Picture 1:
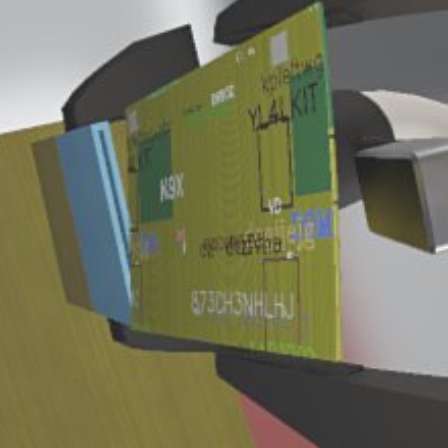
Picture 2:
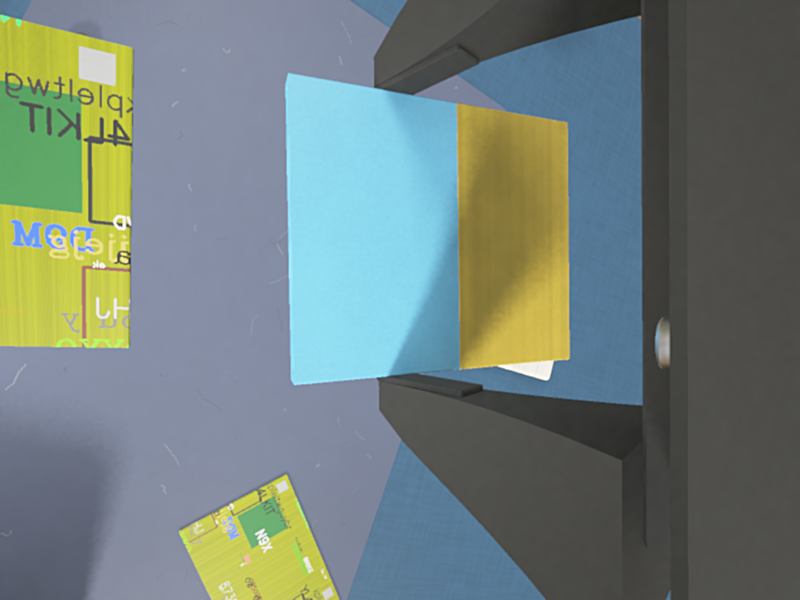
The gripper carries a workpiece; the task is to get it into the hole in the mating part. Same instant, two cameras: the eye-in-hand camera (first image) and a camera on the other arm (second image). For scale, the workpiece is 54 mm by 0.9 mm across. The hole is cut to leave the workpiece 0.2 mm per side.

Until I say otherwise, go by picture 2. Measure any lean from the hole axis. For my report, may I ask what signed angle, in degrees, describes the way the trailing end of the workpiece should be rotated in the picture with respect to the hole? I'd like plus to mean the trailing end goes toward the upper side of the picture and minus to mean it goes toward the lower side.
-5°

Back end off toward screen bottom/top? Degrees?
Toward screen top, 5°

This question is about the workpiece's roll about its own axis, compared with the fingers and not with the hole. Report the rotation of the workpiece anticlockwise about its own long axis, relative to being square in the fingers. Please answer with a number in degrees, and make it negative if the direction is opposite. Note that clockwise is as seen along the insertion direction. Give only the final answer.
0

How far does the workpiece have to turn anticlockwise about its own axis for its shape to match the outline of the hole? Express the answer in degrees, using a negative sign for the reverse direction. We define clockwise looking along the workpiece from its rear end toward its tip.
13

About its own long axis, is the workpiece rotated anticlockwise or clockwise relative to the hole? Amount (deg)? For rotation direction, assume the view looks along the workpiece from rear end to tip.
Clockwise, 13 deg

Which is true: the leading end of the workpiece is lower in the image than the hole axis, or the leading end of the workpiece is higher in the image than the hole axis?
Higher

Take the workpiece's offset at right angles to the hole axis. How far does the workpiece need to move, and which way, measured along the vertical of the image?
2.9 mm toward the bottom

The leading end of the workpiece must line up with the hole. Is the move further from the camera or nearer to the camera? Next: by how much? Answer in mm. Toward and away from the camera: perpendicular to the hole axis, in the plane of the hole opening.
Nearer, 8.1 mm
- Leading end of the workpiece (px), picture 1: [130, 218]
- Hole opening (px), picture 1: [121, 225]
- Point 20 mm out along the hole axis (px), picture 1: [149, 227]
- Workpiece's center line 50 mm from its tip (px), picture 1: [224, 199]
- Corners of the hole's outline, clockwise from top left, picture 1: [99, 133], [103, 132], [143, 315], [139, 316]
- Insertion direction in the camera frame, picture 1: [-0.28, 0.00, 0.96]
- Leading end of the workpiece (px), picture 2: [131, 208]
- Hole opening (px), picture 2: [289, 231]
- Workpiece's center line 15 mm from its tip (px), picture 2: [28, 195]
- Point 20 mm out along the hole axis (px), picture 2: [172, 227]
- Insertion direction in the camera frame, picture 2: [0.93, -0.02, 0.37]
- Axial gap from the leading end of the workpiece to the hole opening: 27.5 mm
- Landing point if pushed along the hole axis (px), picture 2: [285, 216]
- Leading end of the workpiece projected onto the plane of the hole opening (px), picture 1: [93, 217]
